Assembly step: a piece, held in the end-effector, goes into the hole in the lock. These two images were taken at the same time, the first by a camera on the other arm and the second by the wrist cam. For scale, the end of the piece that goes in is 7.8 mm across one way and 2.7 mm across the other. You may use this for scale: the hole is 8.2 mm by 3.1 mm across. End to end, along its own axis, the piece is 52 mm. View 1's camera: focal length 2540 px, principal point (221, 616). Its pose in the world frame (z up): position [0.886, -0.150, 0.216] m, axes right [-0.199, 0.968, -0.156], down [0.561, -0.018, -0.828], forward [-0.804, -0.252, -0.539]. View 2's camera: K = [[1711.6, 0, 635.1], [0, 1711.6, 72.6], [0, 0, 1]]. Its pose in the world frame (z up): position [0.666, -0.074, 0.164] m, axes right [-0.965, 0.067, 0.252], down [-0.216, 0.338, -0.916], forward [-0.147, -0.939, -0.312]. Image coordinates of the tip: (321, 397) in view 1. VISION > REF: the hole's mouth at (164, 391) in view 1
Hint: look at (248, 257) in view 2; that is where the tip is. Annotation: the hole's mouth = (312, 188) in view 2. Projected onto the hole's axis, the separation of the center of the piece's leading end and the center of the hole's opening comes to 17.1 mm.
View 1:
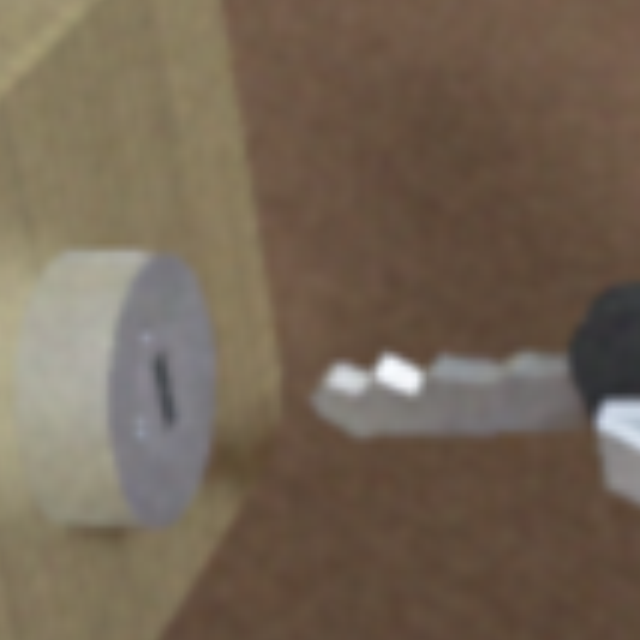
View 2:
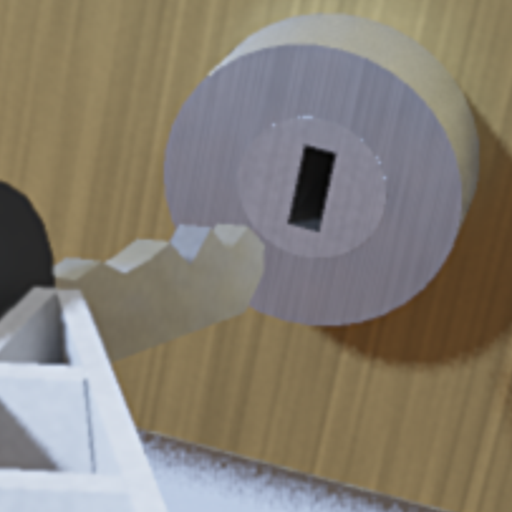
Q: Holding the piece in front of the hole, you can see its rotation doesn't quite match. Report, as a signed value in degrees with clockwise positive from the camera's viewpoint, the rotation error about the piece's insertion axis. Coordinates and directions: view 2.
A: -14 degrees

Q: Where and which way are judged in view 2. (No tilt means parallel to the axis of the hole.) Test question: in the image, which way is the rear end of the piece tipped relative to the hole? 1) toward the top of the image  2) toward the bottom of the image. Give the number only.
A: 1

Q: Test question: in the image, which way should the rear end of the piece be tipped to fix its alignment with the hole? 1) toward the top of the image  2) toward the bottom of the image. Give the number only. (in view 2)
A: 2

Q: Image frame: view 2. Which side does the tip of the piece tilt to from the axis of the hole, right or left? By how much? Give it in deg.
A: Right, 10°
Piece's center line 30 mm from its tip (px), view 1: (586, 388)
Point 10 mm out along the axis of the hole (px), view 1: (257, 394)
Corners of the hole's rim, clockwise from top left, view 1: (162, 348), (176, 419), (165, 434), (151, 363)
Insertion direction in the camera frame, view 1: [-0.93, -0.06, 0.36]
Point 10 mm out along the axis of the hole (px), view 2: (282, 231)
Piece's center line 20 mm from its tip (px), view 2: (116, 299)
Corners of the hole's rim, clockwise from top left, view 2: (304, 143), (337, 152), (319, 232), (287, 223)
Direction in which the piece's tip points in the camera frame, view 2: [0.25, -0.04, 0.97]
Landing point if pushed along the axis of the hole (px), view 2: (302, 181)
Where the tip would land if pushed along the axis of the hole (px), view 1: (160, 392)
